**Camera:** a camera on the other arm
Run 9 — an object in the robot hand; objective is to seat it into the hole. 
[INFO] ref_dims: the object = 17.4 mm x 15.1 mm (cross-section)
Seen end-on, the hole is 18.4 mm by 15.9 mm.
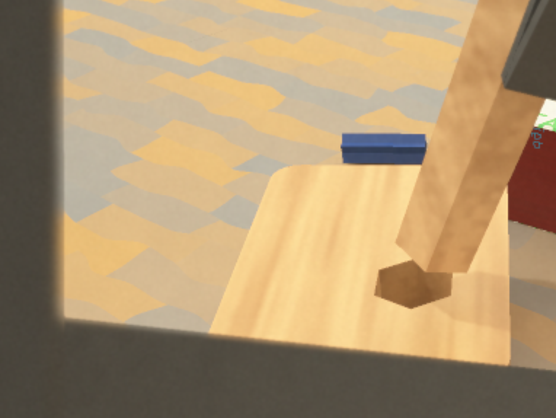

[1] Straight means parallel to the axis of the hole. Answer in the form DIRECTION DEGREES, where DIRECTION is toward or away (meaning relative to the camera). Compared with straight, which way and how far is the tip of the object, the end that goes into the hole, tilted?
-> away 11

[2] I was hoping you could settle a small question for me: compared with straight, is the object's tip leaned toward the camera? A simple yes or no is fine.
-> No

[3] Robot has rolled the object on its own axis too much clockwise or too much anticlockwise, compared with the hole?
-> clockwise

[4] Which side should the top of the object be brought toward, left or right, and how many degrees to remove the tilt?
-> Left, 19°

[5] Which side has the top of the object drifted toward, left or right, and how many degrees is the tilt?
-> Right, 19°

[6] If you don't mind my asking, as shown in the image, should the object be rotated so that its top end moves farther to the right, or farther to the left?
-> Its top end should move 19° farther to the left.

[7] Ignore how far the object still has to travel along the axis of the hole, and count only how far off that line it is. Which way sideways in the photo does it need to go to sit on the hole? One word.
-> left

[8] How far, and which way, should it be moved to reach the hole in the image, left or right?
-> 5.1 mm left

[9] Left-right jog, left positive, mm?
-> 5.1 mm

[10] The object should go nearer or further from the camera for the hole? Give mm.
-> Further, 3.3 mm.

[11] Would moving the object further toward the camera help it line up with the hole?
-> No

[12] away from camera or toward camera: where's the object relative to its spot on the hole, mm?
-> toward camera, 3.3 mm
